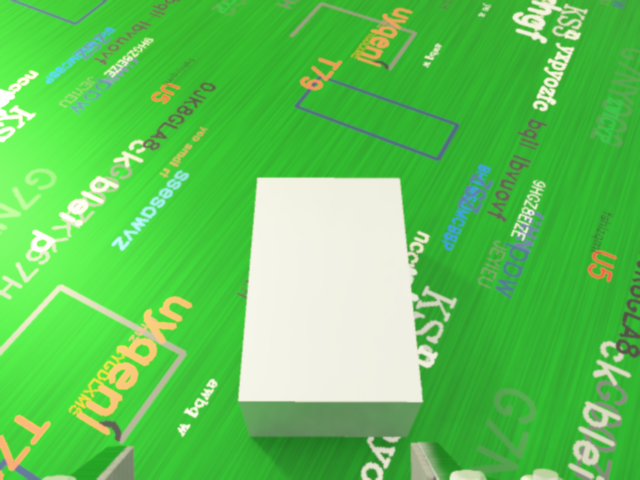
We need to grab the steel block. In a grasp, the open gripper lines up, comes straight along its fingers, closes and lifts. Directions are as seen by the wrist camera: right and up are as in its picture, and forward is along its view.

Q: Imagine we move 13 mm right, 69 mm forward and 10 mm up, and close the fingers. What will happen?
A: It swings in the fingers, since they grip too far from its center of mass.
